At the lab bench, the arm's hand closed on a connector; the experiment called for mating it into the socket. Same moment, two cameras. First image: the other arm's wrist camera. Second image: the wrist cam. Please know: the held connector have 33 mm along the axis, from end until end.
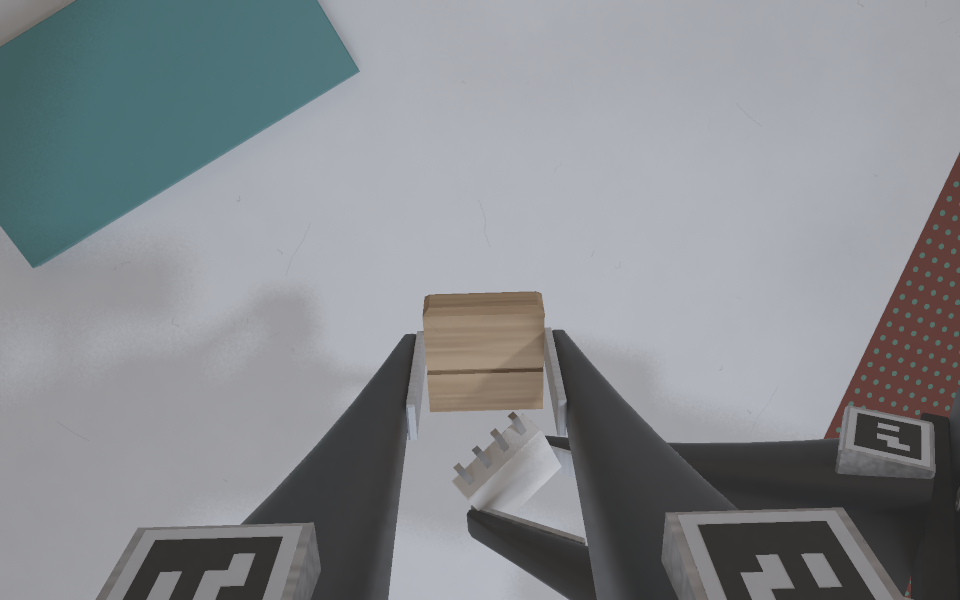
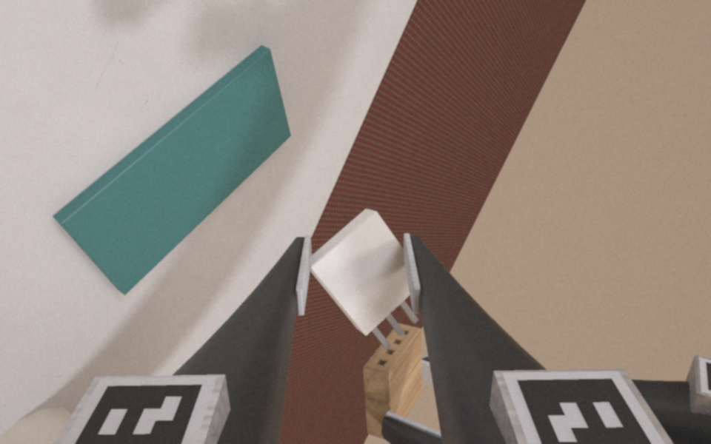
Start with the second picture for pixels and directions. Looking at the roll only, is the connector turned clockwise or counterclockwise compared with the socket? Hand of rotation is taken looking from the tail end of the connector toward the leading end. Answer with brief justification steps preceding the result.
Across its leading end, its midline runs from (385, 349) to (430, 306)
Matched to the socket, that would run from (398, 351) to (418, 305)
So it's rolled about 36° clockwise
=> clockwise

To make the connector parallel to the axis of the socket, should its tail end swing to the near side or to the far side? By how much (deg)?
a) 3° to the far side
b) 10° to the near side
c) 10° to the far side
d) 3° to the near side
a

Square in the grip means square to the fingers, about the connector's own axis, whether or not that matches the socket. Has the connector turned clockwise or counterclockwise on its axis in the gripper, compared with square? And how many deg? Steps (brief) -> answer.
Across its leading end, its midline runs from (385, 349) to (430, 306)
Square in the fingers, that would run from (382, 342) to (435, 312)
So it's rolled about 27° counterclockwise
=> 27° counterclockwise

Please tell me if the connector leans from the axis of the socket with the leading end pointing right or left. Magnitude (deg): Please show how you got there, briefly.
Leading end at (408, 327)
30 mm back along its center line: (345, 244)
If it were straight, that would be at (405, 224)
The difference has a component of 61.2 px left
At about 4.02 px/mm, that's 61.2 / 4.02 = 15.2 mm
Its tail end leans asin(15.2 / 30) = 30° that way, so its leading end points right
=> 30° right

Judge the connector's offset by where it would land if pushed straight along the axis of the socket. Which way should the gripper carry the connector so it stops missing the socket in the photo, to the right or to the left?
It should carry it to the left.

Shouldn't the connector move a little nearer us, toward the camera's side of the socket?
No

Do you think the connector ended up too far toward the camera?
Yes
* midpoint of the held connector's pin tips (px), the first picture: (485, 441)
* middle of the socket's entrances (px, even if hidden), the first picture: (486, 400)
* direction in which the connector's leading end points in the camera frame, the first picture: [-0.27, -0.51, -0.82]
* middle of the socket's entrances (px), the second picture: (393, 346)
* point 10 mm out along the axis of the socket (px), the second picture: (392, 315)
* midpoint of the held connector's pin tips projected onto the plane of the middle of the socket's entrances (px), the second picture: (409, 349)
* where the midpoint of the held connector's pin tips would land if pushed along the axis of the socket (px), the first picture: (484, 414)
